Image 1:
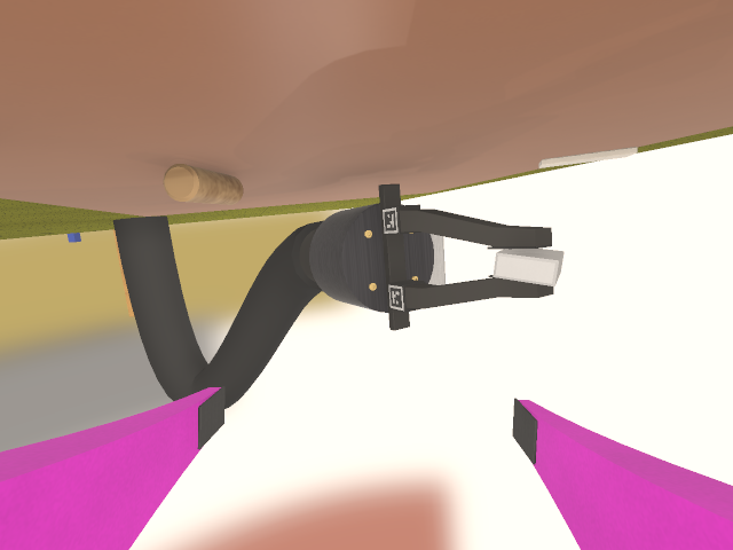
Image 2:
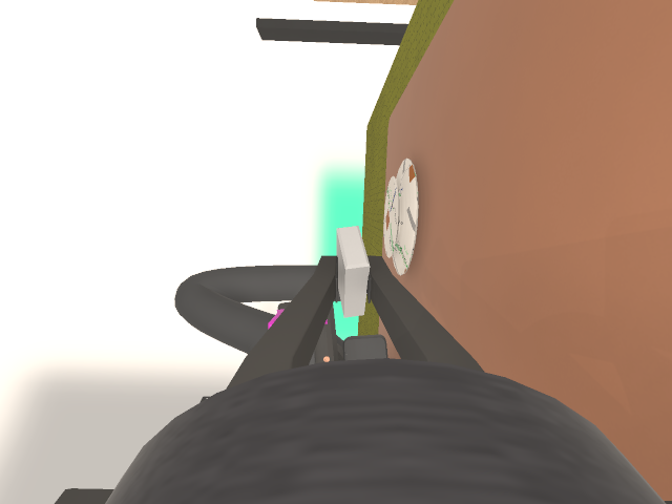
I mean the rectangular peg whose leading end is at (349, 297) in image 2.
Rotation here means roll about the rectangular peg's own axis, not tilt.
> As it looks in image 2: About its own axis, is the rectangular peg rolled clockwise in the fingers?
no
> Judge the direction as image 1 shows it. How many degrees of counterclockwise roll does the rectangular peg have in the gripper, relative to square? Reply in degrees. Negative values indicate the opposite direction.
-10
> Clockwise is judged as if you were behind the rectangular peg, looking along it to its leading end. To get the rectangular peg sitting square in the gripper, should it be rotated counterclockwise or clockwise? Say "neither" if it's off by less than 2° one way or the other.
clockwise
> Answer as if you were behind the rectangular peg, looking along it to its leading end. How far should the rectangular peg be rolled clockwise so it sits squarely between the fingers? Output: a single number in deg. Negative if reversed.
10
